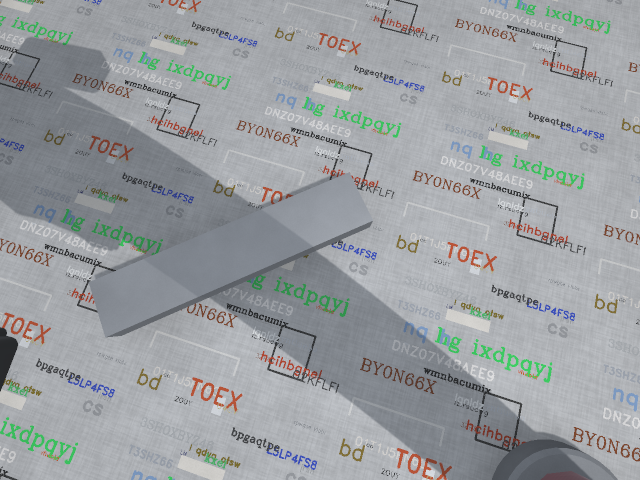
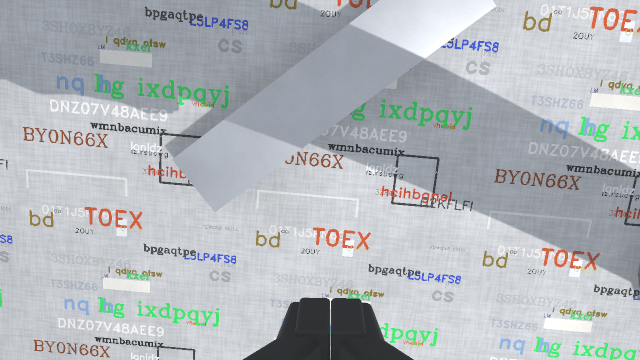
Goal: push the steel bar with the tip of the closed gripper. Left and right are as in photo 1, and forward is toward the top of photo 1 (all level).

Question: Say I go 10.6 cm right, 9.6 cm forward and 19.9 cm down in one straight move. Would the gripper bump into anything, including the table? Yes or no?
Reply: Yes
